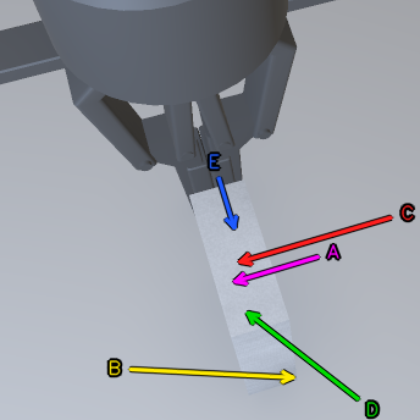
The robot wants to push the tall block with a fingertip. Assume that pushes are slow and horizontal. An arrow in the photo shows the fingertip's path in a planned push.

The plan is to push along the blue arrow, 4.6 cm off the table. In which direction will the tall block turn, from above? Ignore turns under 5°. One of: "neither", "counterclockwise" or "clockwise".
neither
